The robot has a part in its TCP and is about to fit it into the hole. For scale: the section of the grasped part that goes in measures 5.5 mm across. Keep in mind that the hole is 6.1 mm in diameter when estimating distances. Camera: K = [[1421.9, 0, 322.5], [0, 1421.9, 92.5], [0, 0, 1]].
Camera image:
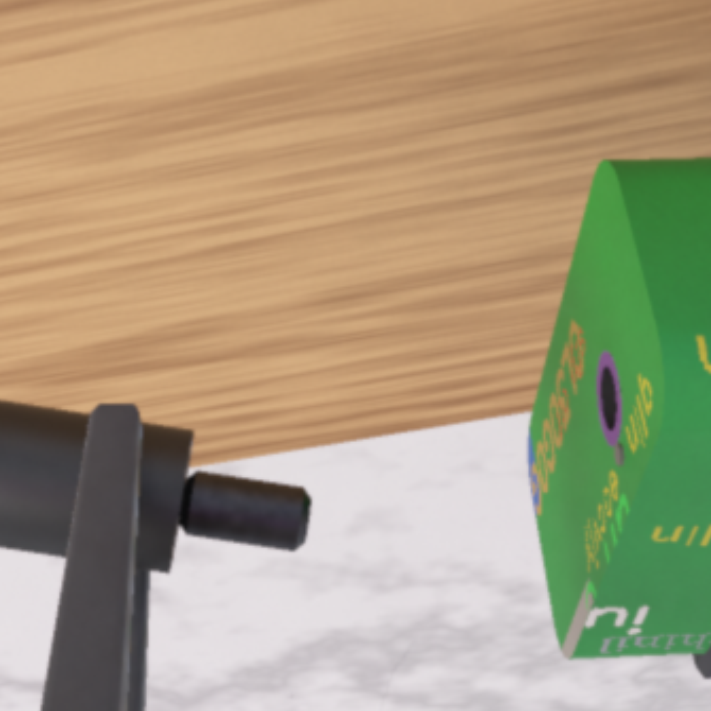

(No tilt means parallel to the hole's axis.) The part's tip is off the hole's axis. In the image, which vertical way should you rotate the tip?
Up
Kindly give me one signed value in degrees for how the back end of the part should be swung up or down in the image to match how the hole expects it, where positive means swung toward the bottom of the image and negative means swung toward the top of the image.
+11°
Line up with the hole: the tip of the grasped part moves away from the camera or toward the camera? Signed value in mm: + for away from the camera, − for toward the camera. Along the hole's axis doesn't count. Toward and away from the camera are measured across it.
7
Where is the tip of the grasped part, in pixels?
(308,520)
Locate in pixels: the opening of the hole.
(609,398)
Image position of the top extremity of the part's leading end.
(311,497)
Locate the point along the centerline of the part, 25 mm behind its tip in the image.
(21,476)
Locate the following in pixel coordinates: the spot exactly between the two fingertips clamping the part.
(124,458)
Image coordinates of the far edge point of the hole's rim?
(601,399)
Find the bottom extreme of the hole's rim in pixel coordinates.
(611,431)
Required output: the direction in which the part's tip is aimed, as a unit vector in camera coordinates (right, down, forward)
[0.99, 0.16, 0.03]
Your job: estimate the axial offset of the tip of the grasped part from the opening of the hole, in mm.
29 mm
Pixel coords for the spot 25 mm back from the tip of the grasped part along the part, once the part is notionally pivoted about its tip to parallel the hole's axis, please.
(15,531)
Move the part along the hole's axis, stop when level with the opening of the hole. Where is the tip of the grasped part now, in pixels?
(637,507)
